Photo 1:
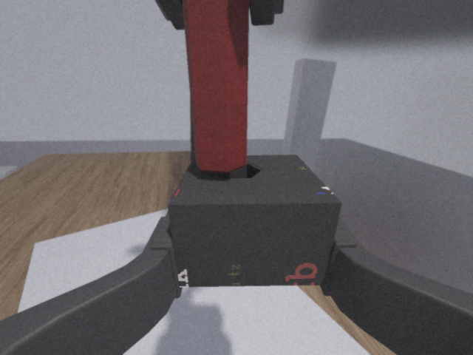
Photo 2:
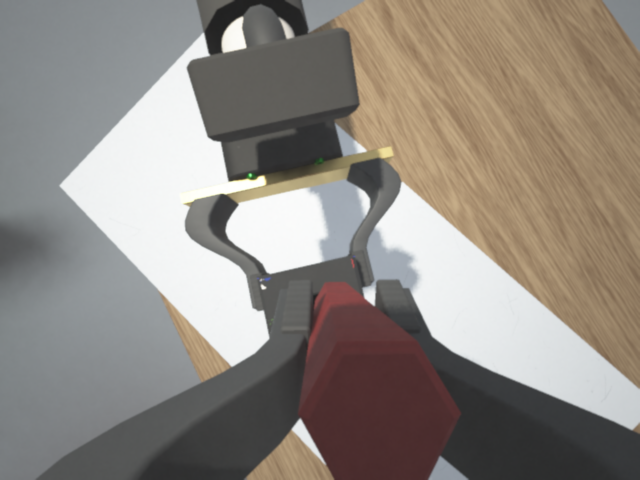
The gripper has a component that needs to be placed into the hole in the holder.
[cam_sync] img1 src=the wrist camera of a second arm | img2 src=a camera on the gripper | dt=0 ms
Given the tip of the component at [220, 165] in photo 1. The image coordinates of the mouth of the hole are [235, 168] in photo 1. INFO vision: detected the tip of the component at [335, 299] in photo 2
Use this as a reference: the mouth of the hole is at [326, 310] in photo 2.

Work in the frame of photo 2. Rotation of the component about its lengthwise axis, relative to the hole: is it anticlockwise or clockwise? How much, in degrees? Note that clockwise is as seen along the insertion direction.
clockwise, 12°
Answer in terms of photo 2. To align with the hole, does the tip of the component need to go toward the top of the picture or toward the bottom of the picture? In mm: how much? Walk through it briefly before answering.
Leading end at [335, 299], hole at [326, 310]
Gap along the axis ≈ 2.6 mm
Pushed straight in, it lands at [335, 298]
Its miss has a component of 11.7 px toward the top of the picture
Scale that way ≈ 2.41 px/mm
Offset = 11.7 / 2.41 = 4.9 mm
So: down, 4.9 mm
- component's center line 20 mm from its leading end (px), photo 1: [218, 97]
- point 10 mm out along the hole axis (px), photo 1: [235, 139]
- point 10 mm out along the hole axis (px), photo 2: [326, 314]
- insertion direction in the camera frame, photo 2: [0.01, 0.09, 1.00]
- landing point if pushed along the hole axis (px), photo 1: [220, 173]
